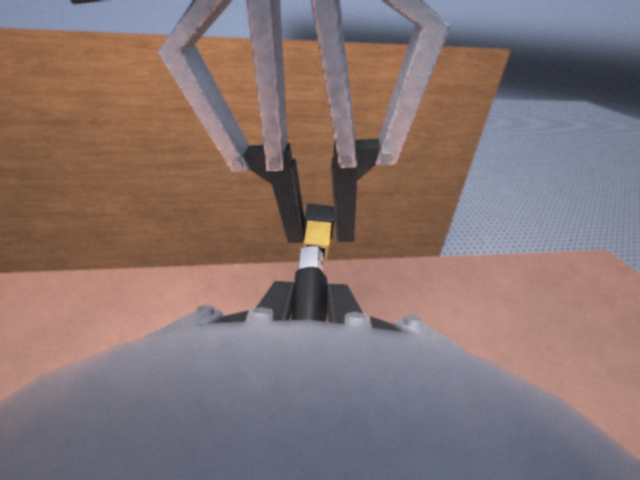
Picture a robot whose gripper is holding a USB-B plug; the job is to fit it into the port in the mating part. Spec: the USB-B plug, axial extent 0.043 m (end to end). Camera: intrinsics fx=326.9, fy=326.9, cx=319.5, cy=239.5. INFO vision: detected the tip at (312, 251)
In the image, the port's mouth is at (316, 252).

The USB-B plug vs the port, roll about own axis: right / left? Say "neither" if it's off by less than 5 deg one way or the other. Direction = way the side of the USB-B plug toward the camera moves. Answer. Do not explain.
Left
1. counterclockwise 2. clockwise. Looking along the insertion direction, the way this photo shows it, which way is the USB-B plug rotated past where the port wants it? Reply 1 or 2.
1
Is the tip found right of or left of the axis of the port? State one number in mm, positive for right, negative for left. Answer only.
-1
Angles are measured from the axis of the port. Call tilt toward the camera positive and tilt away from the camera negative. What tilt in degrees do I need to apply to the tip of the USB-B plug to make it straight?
-2°
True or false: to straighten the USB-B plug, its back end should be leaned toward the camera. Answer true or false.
true
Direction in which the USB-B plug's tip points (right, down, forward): [0.03, -0.79, 0.61]
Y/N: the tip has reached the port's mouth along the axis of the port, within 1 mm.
Yes
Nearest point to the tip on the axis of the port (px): (315, 253)
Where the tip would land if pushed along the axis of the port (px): (312, 250)
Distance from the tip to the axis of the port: 2 mm
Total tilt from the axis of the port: 4 deg
